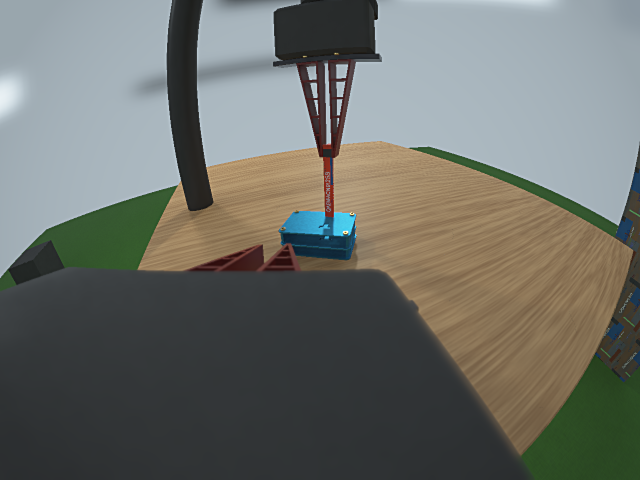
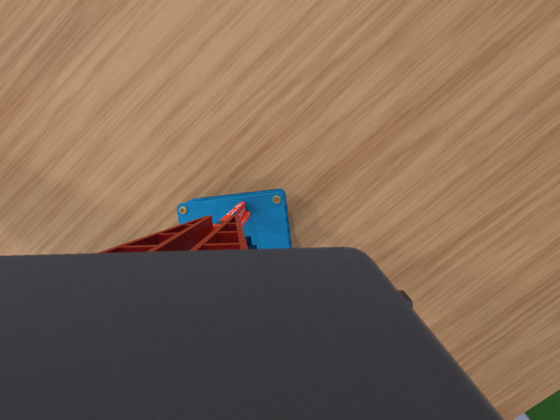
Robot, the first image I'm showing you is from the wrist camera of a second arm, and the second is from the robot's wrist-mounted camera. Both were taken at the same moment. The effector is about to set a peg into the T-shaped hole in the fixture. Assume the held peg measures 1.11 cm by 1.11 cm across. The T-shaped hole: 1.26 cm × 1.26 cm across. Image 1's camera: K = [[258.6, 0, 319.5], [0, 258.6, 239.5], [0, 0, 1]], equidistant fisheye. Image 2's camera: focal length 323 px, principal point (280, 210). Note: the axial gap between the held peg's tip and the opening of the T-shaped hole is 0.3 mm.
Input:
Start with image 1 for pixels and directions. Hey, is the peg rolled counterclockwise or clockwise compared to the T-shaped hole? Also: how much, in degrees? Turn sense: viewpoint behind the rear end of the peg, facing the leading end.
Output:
clockwise, 4.9 degrees
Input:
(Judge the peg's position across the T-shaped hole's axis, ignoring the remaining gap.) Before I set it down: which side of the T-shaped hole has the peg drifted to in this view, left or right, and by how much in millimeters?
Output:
Right, 7 millimeters
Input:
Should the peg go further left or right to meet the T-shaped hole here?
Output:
left
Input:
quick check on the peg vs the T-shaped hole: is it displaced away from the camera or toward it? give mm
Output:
away from the camera, 28 mm
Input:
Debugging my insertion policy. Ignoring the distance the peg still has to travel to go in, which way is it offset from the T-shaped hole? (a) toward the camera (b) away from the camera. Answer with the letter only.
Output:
b
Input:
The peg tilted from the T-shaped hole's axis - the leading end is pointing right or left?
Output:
left
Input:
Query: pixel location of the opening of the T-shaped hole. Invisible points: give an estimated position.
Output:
(325, 225)
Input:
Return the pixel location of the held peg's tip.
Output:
(330, 215)
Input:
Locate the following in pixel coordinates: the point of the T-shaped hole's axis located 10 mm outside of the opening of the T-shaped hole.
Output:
(325, 217)
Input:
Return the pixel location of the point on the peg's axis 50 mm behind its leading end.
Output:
(329, 177)
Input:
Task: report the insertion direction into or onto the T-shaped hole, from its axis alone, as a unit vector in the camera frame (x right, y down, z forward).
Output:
[0.06, 0.86, 0.50]
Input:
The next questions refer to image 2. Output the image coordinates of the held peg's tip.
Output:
(243, 209)
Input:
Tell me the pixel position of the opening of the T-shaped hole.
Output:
(248, 244)
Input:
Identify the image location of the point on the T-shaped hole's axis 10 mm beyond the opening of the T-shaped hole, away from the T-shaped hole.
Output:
(246, 247)
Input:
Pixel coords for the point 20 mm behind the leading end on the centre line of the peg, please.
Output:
(239, 213)
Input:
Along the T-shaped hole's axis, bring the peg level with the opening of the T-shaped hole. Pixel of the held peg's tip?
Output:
(243, 208)
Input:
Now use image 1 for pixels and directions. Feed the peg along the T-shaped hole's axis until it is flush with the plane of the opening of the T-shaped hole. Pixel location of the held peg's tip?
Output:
(330, 215)
